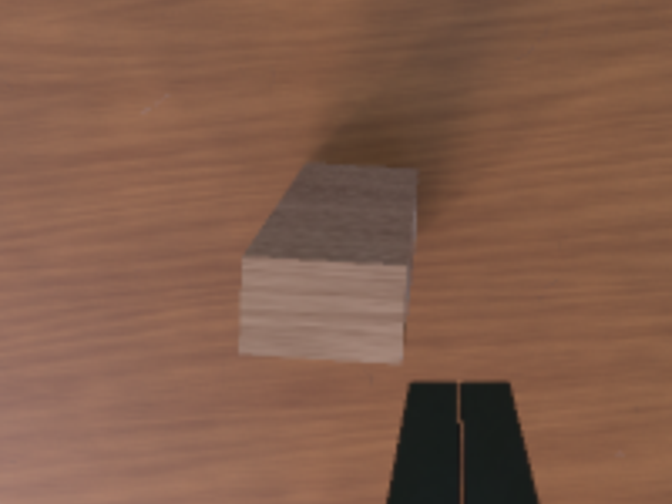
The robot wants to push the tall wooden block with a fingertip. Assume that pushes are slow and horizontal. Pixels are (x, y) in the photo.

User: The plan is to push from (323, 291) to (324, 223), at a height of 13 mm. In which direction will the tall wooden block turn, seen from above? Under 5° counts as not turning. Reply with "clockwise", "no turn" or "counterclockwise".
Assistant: clockwise
